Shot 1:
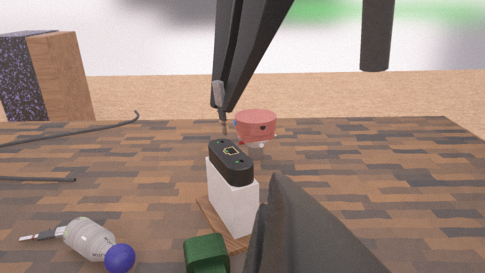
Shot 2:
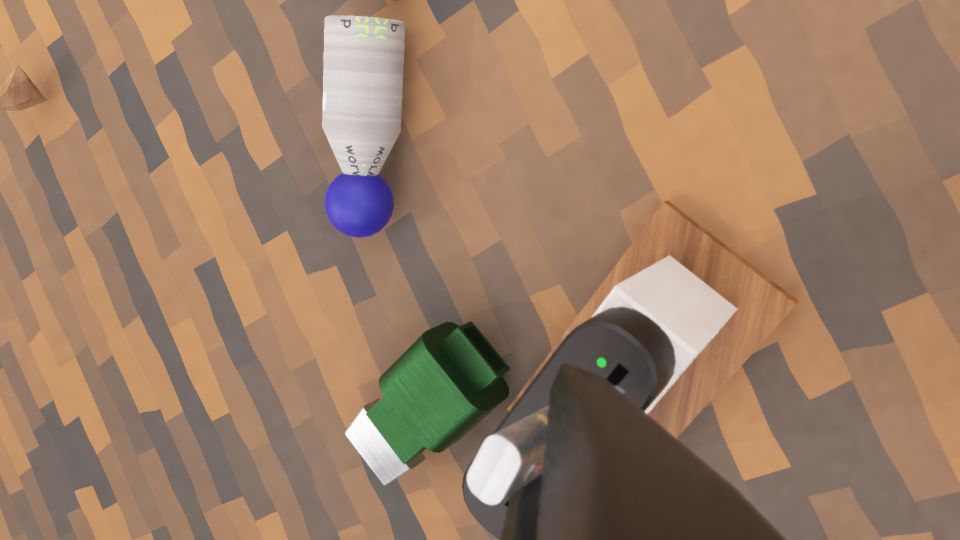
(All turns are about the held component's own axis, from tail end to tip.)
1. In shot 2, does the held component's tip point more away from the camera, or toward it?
Away
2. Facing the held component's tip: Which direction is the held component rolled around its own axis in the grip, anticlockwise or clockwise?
Anticlockwise
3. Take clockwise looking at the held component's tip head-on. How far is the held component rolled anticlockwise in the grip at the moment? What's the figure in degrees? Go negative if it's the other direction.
6
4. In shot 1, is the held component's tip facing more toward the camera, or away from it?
Away
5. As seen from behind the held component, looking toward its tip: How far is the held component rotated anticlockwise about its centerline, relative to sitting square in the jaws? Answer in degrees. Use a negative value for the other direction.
-6
